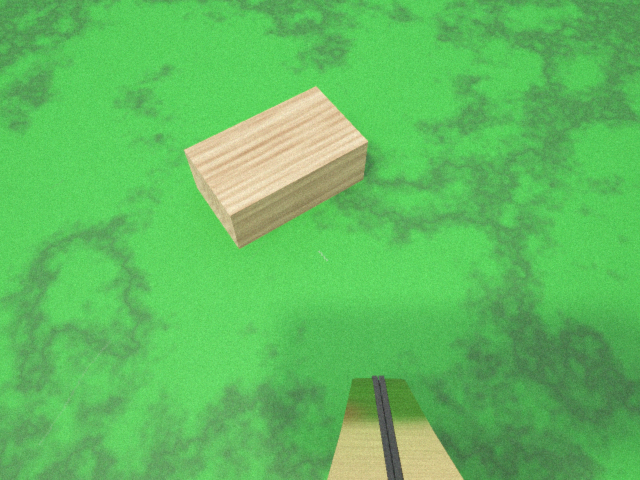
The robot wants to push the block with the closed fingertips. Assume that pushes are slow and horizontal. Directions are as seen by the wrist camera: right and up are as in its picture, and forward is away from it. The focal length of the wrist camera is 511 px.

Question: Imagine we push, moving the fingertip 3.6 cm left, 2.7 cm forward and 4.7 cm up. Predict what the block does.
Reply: It slides, and turns clockwise by about 35° (seen from above).

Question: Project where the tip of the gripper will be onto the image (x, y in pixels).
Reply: (230, 186)
